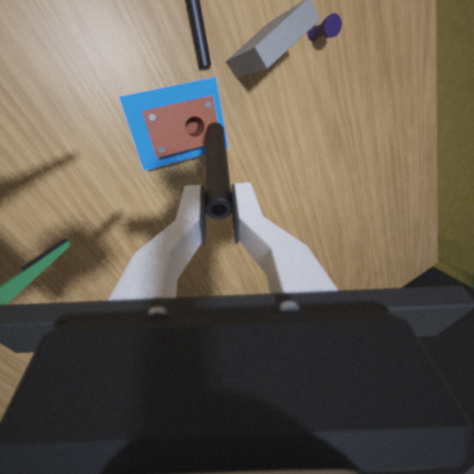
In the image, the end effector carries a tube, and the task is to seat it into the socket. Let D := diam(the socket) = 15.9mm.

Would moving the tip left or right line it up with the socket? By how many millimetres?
left, 8.7 mm
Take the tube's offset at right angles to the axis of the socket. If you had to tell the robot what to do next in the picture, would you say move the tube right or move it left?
I'd say move it left.
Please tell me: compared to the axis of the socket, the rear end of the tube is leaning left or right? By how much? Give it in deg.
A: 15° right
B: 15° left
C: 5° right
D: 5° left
B
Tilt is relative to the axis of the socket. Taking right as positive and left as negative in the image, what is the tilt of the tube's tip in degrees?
15°
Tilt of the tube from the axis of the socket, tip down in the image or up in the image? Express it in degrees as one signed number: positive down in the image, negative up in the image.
-20
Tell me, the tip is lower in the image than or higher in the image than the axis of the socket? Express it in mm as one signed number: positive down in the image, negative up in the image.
1.0
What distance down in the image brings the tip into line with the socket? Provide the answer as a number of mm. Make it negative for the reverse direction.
-1.0
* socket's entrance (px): (195, 126)
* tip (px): (215, 130)
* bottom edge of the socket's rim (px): (195, 136)
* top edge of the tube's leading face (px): (215, 122)
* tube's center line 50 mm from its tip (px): (217, 170)
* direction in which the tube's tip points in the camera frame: [-0.02, -0.64, 0.77]
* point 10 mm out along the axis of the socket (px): (197, 127)
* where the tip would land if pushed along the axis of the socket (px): (205, 127)
